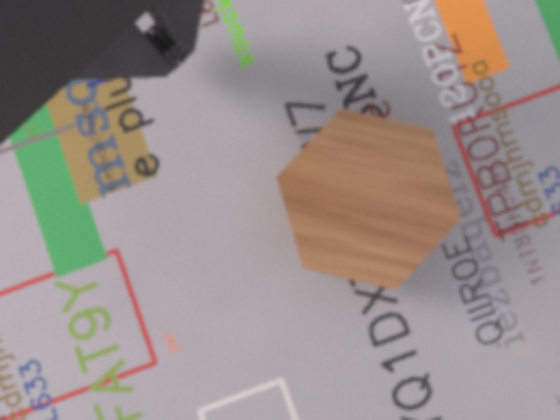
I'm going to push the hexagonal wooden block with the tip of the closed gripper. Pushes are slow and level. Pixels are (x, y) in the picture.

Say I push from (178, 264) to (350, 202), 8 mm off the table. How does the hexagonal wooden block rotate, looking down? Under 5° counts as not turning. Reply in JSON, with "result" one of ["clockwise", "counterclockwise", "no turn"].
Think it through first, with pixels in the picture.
In the picture, it goes mostly right.
The center of mass is at (368, 200).
The push's line passes through the center of mass.
Pushing right, through the center of mass, slides it with almost no turn.
Answer: {"result": "no turn"}
